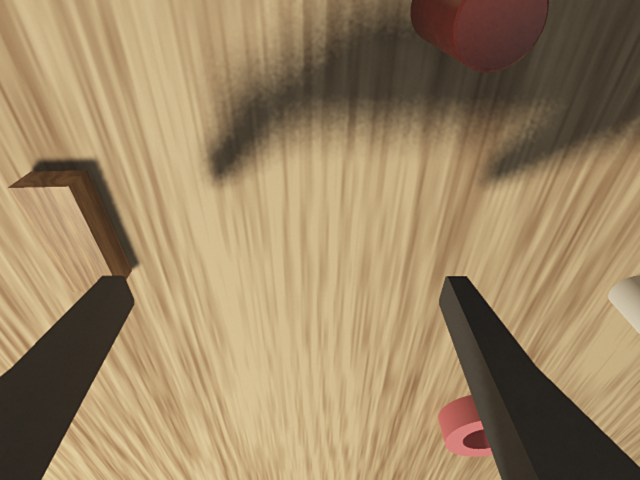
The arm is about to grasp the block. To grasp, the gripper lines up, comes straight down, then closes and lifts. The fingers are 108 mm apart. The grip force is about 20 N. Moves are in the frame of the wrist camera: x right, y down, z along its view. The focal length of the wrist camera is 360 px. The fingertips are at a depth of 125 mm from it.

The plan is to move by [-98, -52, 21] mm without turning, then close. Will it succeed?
No

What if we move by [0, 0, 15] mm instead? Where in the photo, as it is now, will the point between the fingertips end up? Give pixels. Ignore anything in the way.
[290, 283]

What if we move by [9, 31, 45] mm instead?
[315, 341]

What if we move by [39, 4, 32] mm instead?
[382, 288]

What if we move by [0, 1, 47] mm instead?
[295, 276]

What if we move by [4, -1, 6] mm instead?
[300, 283]

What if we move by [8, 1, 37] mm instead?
[312, 278]

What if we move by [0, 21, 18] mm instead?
[291, 336]

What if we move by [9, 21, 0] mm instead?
[311, 348]
